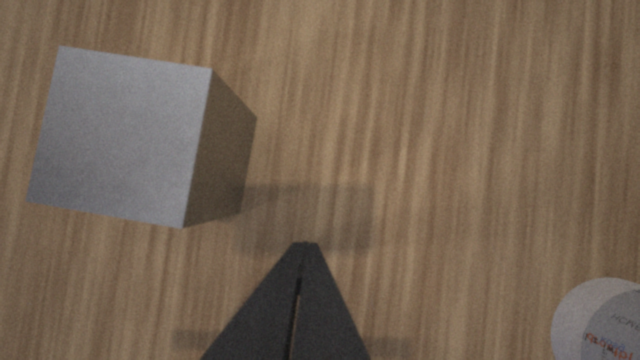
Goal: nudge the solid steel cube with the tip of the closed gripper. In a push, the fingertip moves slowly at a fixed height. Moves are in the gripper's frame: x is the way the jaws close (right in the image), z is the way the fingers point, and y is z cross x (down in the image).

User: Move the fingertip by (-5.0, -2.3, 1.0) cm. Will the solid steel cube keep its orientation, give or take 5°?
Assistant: No.

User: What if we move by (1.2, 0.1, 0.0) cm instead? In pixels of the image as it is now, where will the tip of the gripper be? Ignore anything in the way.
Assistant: (328, 251)

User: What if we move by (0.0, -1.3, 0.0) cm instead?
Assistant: (305, 226)

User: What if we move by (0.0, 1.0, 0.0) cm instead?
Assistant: (305, 265)
